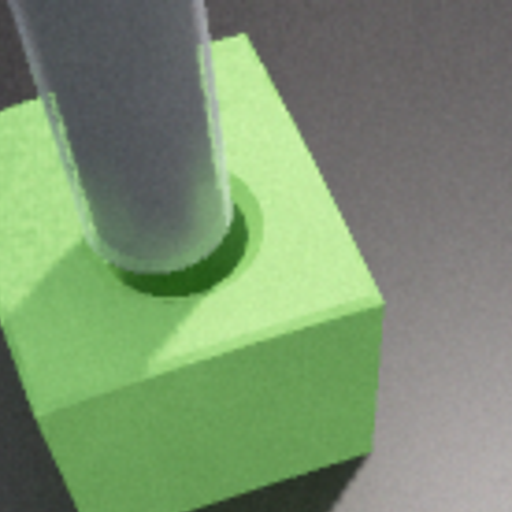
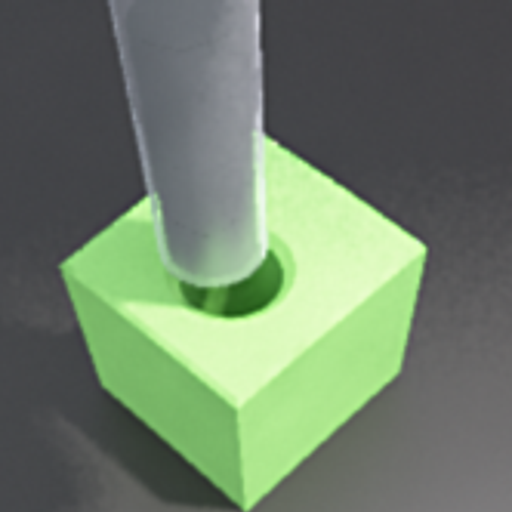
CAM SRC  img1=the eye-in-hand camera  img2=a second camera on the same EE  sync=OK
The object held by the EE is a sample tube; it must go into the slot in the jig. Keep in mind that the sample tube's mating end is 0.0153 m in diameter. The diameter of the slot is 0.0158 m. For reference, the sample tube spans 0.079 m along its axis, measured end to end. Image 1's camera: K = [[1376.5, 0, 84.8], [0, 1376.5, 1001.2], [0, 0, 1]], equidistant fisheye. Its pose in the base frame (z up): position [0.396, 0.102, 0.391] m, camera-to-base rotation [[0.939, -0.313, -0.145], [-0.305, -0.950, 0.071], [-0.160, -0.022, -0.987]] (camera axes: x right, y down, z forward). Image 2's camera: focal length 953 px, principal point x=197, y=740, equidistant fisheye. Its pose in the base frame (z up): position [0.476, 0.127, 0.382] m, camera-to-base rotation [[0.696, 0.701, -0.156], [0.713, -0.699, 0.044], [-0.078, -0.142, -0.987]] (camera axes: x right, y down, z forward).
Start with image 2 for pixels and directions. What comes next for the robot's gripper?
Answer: Move the sample tube 2.2 mm to the right. Then push it straight in.
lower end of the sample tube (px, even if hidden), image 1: x=157, y=217
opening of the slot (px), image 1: x=172, y=228
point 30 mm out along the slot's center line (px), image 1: x=135, y=51
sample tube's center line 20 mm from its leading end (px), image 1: x=131, y=100
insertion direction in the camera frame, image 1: [0.16, 0.02, 0.99]
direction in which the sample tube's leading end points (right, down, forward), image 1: [0.16, 0.02, 0.99]
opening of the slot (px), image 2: x=230, y=269
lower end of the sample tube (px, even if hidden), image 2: x=213, y=249
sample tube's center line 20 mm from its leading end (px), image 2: x=202, y=157
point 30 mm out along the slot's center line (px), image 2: x=218, y=131
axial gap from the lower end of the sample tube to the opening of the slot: 5.2 mm
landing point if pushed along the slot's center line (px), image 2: x=215, y=269
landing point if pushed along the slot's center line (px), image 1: x=163, y=243
